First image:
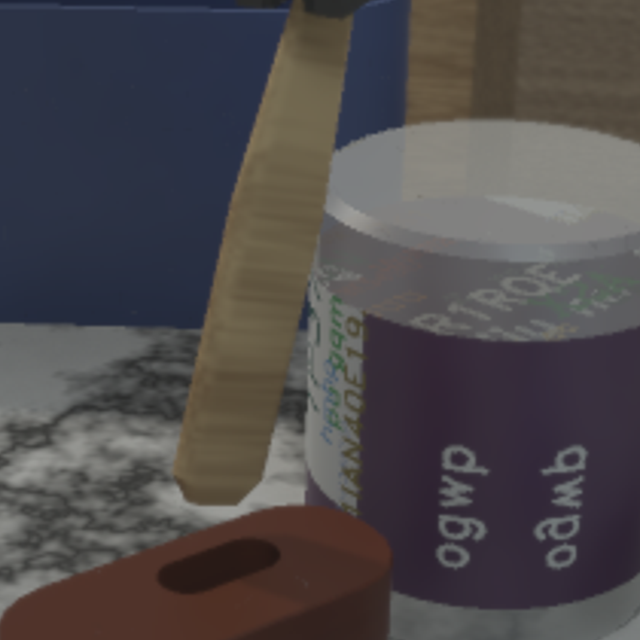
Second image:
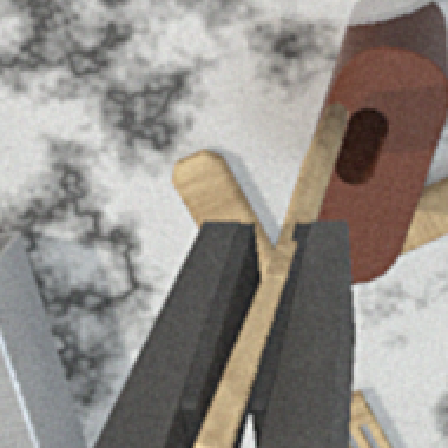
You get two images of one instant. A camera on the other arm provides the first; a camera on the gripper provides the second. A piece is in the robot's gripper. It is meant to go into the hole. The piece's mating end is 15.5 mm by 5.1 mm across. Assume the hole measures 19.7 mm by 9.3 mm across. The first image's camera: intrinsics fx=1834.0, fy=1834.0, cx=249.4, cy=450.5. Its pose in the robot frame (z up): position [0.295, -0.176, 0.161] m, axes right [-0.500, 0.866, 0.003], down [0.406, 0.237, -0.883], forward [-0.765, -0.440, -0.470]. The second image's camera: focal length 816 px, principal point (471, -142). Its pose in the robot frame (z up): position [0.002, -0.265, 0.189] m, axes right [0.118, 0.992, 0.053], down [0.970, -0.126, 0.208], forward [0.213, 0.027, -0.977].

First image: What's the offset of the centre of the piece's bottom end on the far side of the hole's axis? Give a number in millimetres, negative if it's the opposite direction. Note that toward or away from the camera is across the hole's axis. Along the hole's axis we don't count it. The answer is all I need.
8.9
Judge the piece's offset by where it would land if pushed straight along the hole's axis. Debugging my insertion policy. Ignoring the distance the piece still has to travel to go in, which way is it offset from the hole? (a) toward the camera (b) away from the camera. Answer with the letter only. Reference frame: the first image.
b
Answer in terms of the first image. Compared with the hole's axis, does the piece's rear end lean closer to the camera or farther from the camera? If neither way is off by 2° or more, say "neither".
farther
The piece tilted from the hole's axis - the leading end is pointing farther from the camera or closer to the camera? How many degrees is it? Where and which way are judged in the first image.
13° closer
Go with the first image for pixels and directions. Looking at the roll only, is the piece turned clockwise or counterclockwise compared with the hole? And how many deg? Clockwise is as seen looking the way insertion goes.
1° clockwise
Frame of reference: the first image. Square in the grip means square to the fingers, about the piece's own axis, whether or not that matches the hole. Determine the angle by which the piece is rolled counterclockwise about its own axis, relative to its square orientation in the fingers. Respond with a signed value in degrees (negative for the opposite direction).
-17
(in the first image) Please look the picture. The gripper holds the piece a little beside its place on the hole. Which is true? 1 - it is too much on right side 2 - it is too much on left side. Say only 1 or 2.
2
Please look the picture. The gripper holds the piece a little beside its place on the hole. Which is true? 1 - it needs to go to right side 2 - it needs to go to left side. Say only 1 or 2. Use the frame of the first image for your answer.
1
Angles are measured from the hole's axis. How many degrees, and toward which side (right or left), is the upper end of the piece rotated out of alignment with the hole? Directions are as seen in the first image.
13° to the right
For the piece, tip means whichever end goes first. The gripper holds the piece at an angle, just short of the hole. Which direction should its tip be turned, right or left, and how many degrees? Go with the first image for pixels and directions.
Right, 13 degrees
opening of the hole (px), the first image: (219, 565)
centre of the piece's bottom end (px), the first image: (211, 501)
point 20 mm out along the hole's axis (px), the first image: (218, 442)
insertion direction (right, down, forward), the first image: [0.00, 0.88, 0.47]
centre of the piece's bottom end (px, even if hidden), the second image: (329, 135)
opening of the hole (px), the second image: (361, 147)
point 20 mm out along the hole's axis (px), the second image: (354, 202)
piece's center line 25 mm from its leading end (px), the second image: (318, 166)
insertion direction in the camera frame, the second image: [-0.05, -0.21, 0.98]
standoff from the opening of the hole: 5.5 mm
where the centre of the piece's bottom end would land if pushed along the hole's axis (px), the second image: (332, 121)
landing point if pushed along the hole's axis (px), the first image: (212, 533)
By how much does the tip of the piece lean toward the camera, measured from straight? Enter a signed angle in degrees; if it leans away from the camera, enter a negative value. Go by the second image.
-18°
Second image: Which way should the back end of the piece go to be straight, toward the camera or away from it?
Away from the camera, by 18°.
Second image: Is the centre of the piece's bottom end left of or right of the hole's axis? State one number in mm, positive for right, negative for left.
-7.4
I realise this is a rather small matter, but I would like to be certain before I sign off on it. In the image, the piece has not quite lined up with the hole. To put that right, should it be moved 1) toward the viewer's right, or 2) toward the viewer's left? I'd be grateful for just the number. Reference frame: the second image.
1
